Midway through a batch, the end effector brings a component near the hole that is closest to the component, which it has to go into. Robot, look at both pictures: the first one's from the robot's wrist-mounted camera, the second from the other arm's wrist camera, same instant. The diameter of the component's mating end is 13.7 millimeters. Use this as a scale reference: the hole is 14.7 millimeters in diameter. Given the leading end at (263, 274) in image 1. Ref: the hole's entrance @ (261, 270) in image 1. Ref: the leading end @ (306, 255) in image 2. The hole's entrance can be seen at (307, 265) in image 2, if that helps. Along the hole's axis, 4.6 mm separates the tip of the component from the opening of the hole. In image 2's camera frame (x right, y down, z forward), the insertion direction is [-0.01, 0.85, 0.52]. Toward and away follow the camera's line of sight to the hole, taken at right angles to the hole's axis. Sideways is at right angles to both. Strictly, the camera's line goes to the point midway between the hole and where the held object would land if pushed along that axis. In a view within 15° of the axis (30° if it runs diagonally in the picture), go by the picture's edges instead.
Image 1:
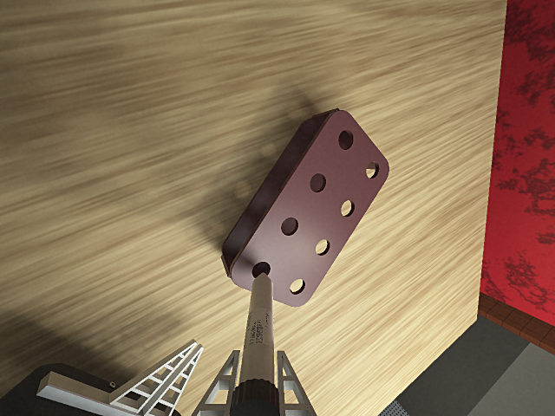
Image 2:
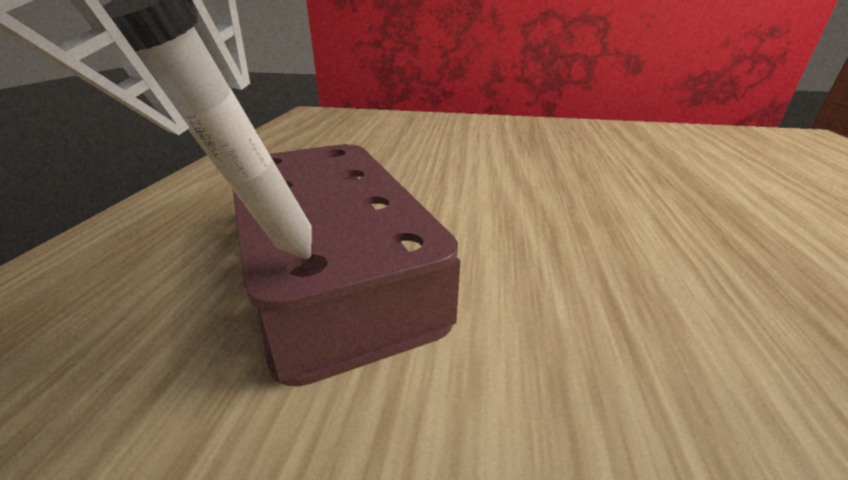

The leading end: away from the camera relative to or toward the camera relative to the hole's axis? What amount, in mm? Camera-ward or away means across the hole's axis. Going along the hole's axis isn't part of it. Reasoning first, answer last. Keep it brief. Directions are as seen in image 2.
Image 2: leading end at (306, 255), hole at (307, 265)
Image 1: leading end at (263, 274), hole at (261, 270)
Let g be the gap along the axis, d the offset away from image 2's camera, and s the offset to the right in image 2
s ≈ 0.3 mm
In image 2 it looks 3.5 mm out along the axis: 0.83 g + 0.55 d = 3.5
In image 1 it looks -0.5 mm across the axis (right is positive): 0.93 d + 0.36 s = -0.5
Solving: g = 4.7 mm, d = -0.7 mm
Answer: Toward, 0.7 mm
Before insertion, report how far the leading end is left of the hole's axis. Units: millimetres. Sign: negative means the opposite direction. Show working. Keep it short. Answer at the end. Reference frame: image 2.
Leading end at (306, 255), hole at (307, 265)
Gap along the axis ≈ 4.6 mm
Pushed straight in, it lands at (308, 265)
Its miss has a component of 0.9 px right
Scale that way ≈ 2.81 px/mm
Offset = 0.9 / 2.81 = 0.3 mm
Answer: -0.3
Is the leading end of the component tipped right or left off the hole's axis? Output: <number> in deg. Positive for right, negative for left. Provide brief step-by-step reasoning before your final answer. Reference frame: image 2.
Leading end at (306, 255)
50 mm back along its center line: (232, 143)
If it were straight, that would be at (281, 116)
The difference has a component of 51.3 px left
At about 3.77 px/mm, that's 51.3 / 3.77 = 13.6 mm
Its rear end leans asin(13.6 / 50) = 16° that way, so its leading end points right
Answer: 16
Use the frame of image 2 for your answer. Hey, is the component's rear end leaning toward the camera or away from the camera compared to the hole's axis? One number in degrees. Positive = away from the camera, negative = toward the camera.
-14
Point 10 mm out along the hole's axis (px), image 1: (265, 277)
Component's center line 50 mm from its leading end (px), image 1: (259, 330)
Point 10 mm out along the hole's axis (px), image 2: (303, 242)
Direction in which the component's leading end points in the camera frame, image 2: [0.17, 0.63, 0.76]
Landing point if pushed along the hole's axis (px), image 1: (261, 271)
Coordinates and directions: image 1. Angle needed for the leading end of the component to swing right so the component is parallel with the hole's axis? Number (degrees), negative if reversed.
-19
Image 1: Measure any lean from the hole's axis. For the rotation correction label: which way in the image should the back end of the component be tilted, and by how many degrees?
Right, 19°
